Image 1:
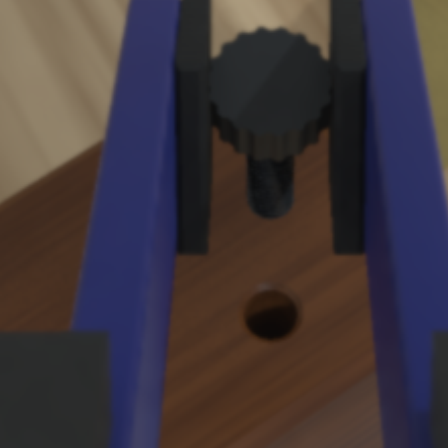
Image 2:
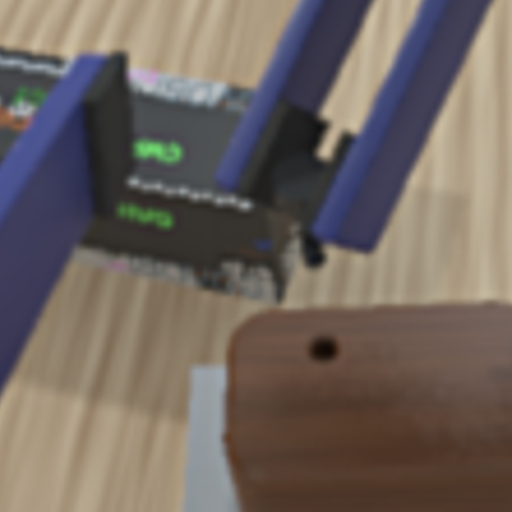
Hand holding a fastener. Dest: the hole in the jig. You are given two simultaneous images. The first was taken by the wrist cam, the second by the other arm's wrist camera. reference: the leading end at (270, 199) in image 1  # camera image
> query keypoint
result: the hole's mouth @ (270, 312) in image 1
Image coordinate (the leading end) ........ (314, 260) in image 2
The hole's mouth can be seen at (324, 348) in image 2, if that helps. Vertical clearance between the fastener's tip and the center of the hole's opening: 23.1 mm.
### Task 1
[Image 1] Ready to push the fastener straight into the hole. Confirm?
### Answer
Yes. It's lined up and straight, so push it straight in.

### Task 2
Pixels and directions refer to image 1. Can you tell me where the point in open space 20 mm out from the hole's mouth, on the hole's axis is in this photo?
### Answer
(270, 213)

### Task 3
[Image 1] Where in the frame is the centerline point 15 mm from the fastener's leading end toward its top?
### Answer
(270, 109)

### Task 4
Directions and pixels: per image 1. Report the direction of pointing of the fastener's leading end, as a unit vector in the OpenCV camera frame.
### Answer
[0.00, 0.56, 0.83]

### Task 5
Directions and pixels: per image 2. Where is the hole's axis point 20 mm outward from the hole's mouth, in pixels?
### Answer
(314, 274)

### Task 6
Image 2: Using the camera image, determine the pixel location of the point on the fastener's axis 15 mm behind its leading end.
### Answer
(306, 196)

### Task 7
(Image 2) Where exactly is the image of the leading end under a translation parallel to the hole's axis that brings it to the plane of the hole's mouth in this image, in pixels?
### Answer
(324, 347)

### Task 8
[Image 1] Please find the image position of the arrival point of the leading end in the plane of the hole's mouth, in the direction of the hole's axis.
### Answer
(270, 314)
